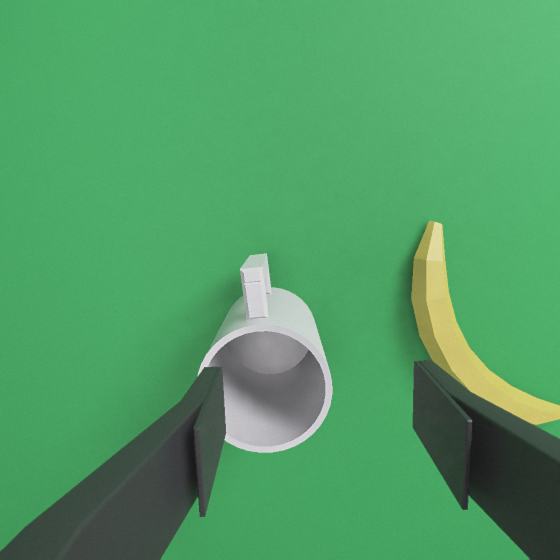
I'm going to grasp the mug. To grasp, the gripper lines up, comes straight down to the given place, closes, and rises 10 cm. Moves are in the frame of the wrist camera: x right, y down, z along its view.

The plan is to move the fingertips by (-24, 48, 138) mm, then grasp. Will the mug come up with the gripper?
No
